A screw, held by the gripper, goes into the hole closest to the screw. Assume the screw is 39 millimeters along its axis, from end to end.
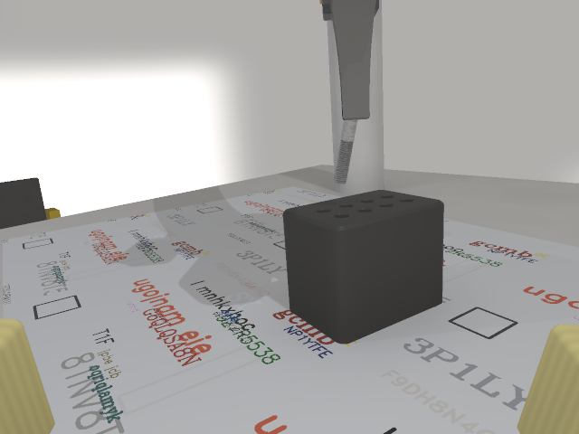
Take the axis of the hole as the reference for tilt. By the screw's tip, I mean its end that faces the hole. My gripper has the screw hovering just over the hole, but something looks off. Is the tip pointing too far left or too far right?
Too far left.
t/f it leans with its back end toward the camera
true
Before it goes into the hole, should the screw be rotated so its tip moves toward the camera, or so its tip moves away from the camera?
It should be rotated so its tip moves toward the camera.
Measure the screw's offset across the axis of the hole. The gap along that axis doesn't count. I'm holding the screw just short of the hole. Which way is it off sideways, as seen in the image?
Left.
